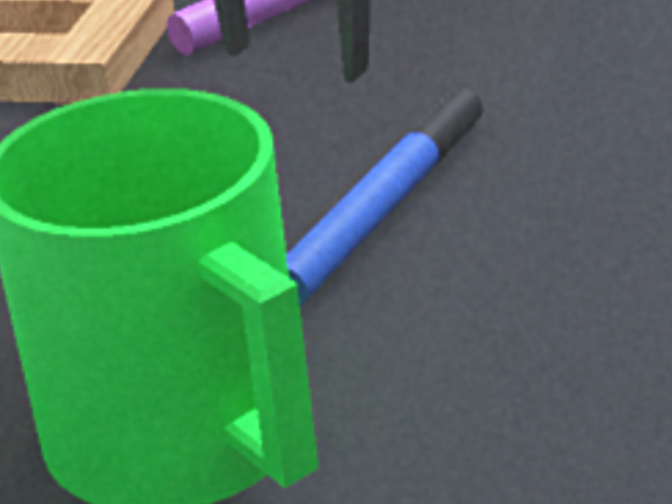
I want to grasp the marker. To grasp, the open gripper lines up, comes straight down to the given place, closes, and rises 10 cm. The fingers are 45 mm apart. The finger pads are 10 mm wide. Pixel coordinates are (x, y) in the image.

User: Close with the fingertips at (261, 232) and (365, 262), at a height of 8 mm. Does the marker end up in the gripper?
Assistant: Yes.
